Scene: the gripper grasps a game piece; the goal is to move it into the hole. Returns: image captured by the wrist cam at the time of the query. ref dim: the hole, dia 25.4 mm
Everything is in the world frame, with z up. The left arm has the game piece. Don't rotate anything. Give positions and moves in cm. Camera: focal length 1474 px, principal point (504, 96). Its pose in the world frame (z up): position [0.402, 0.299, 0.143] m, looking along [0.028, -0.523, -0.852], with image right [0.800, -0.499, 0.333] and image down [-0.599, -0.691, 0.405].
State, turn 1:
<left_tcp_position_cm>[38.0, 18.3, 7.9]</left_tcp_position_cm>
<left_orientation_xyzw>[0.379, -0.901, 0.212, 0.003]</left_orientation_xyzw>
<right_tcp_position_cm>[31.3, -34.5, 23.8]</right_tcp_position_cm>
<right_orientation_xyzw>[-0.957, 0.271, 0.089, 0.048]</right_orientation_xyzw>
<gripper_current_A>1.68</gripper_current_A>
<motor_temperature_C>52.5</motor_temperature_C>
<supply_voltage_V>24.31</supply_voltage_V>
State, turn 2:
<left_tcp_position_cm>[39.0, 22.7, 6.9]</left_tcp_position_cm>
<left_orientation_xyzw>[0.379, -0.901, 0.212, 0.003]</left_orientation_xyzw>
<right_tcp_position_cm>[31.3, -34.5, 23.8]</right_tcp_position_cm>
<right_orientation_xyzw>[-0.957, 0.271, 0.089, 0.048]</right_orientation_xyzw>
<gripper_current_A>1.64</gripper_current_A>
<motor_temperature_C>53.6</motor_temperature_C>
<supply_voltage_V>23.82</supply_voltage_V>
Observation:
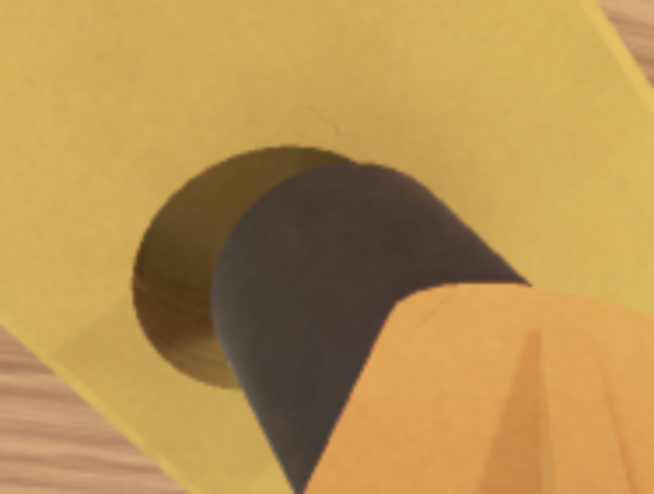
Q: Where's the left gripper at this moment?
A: [39.0, 22.7, 6.9]

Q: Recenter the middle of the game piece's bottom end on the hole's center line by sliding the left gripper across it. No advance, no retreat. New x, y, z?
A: [38.6, 23.1, 6.9]

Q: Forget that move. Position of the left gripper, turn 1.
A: [38.0, 18.3, 7.9]

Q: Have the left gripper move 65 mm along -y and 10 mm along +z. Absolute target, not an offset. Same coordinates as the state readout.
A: [39.0, 16.2, 7.9]
